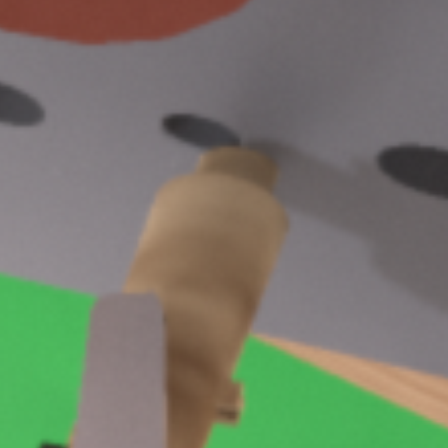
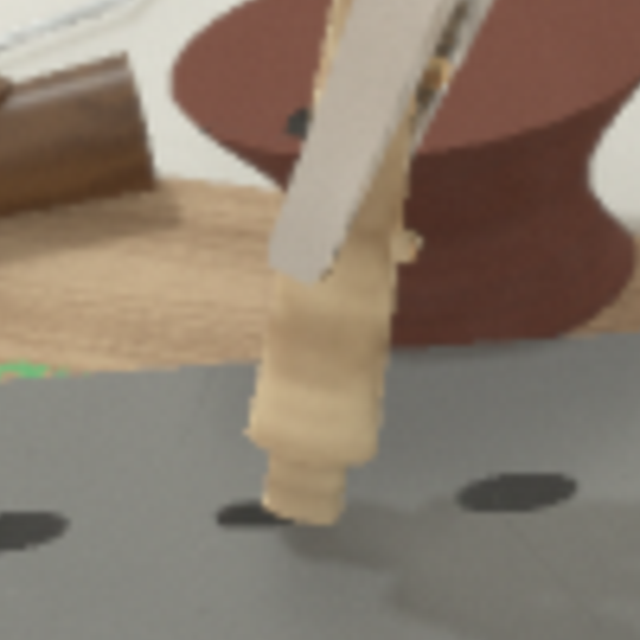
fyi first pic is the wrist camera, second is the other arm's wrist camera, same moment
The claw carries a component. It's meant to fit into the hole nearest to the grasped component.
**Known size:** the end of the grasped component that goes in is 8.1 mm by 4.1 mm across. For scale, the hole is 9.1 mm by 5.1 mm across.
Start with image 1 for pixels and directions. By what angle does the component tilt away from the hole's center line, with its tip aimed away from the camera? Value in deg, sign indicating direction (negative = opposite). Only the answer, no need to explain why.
17.5
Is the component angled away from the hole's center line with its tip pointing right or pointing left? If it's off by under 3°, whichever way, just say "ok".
Left
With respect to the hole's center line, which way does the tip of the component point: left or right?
Left
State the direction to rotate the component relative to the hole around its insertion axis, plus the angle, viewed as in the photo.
counterclockwise, 11.7°
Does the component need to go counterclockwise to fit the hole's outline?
Yes
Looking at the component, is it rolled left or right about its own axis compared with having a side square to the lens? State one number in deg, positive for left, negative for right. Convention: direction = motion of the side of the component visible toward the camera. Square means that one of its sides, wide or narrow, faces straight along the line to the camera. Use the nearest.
18.1
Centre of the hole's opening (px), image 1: [199, 134]
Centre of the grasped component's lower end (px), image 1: [240, 163]
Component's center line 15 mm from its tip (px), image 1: [202, 266]
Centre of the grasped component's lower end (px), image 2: [301, 512]
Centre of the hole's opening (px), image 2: [261, 512]
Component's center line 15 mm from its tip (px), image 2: [322, 374]
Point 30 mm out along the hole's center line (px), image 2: [212, 255]
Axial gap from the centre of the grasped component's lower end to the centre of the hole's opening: 1 mm
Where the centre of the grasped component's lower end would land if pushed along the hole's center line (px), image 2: [302, 521]
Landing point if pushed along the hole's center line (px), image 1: [244, 155]
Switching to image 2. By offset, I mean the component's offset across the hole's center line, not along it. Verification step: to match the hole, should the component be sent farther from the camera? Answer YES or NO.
YES
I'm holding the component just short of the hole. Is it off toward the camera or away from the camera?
It's off toward the camera.
